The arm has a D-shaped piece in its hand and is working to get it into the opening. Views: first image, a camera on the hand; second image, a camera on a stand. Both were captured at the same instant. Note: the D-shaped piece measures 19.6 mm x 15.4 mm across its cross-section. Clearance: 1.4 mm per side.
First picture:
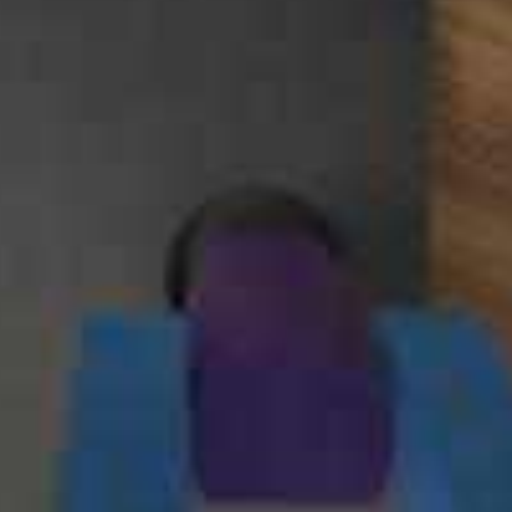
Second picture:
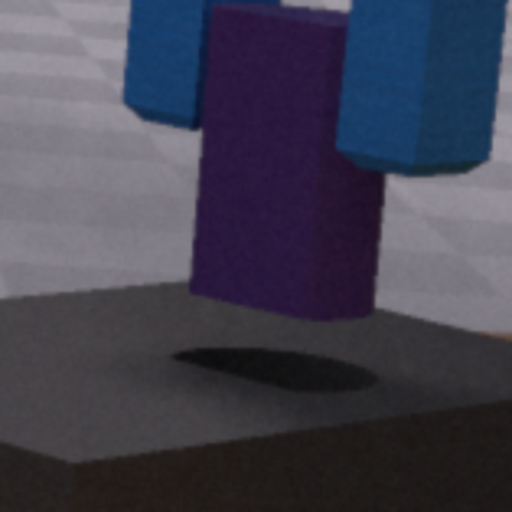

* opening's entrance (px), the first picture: (256, 277)
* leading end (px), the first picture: (268, 310)
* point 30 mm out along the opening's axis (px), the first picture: (278, 394)
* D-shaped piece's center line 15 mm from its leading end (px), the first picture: (278, 369)
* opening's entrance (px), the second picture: (274, 369)
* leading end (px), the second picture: (280, 303)
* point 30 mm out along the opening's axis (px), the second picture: (302, 83)
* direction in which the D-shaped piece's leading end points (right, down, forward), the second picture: [-0.09, 0.97, 0.24]
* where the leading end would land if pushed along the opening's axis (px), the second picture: (274, 371)
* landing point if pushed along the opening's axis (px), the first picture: (263, 285)
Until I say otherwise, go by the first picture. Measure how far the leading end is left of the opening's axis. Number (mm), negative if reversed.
-0.6
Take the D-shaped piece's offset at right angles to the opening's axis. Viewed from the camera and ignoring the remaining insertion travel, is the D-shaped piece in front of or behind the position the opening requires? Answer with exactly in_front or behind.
behind
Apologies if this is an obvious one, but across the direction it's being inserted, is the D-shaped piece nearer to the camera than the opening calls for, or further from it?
further
